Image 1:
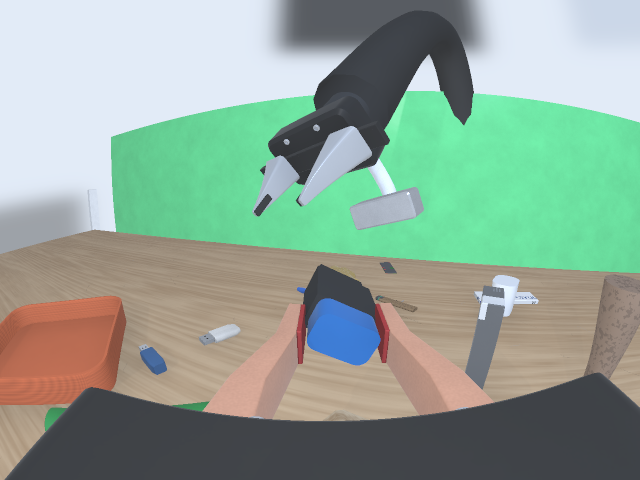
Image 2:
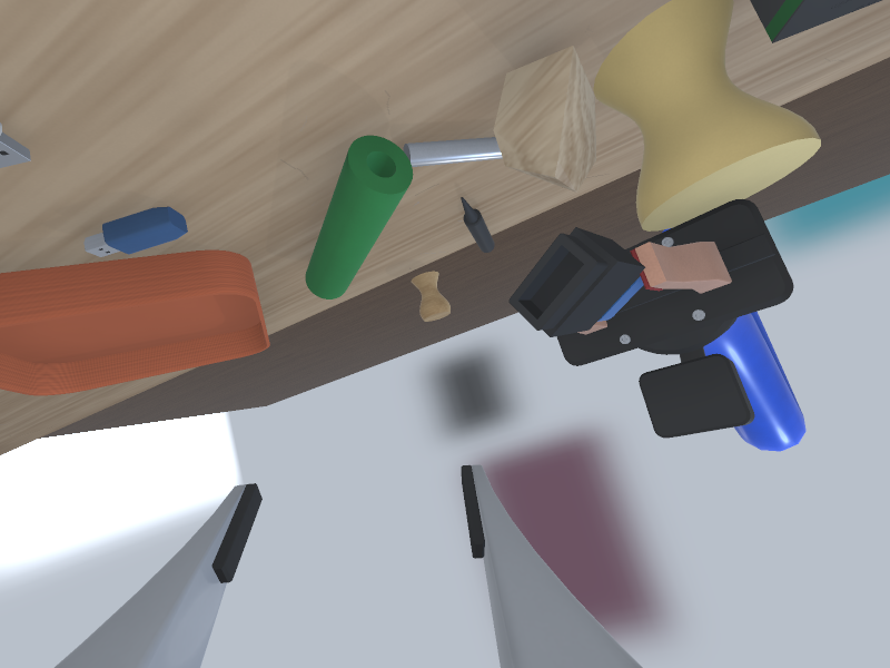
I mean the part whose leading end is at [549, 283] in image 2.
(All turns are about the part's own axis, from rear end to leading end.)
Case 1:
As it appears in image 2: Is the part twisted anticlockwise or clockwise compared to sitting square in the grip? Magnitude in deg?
26 degrees anticlockwise
